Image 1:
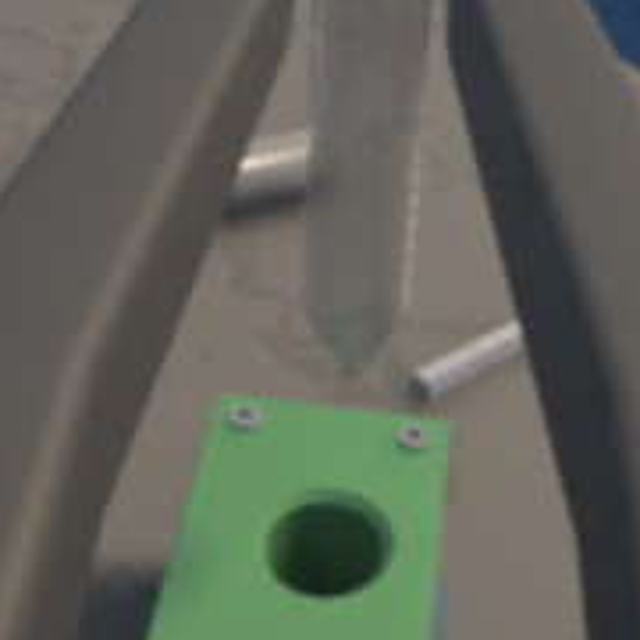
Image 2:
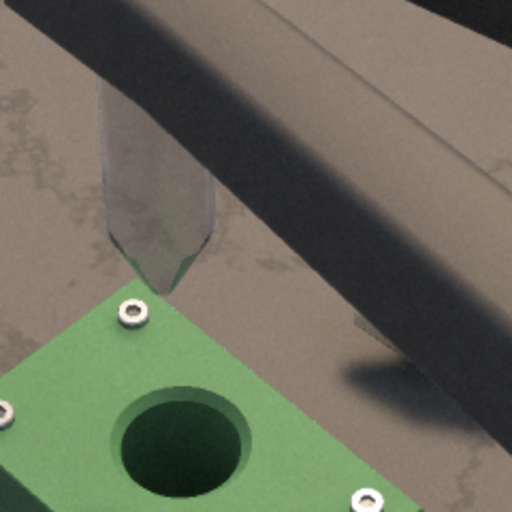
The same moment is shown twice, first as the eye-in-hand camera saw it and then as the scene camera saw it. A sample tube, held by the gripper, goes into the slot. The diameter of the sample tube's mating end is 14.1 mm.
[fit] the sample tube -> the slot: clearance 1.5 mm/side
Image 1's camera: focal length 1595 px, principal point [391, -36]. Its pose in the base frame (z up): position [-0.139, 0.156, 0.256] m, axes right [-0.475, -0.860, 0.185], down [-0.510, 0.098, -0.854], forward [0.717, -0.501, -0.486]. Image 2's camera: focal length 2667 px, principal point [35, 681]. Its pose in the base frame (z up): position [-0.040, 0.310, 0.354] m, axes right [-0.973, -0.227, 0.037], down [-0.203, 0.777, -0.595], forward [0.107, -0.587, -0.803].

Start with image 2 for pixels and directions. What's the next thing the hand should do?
Move the sample tube 1.9 mm right and 4.8 mm to the near side. Then slide it straight in.
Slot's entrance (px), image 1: [324, 541]
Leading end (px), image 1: [350, 369]
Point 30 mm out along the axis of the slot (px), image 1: [332, 384]
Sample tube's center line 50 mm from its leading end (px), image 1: [368, 59]
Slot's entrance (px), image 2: [180, 442]
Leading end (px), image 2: [162, 285]
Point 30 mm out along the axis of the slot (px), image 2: [177, 305]
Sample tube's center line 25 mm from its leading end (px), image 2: [158, 155]
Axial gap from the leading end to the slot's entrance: 28.4 mm
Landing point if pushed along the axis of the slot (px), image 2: [166, 415]
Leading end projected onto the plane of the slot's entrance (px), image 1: [341, 516]
